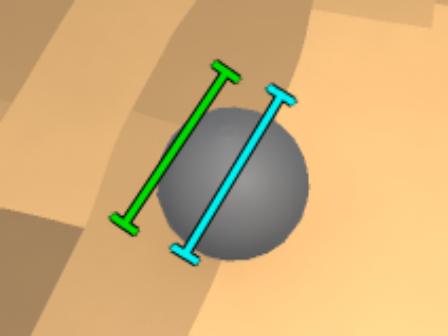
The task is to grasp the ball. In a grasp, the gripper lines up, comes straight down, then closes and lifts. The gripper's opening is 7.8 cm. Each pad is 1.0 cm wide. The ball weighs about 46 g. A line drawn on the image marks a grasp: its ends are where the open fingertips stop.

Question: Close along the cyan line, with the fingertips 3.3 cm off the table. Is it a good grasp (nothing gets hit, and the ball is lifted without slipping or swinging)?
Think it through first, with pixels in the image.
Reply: Open fingertips: (185, 254) and (281, 95)
Way in: clear.
The fingers overlap it by 2.0 cm from their tips.
Width at the pads: 5.0 cm
Once gripped, the pads press on it about 10° from head-on.
Weight: about 46 g
Center of mass: (233, 184), 0.1 cm horizontally from the middle of where it's gripped
The pads can hold that.
Answer: Yes.
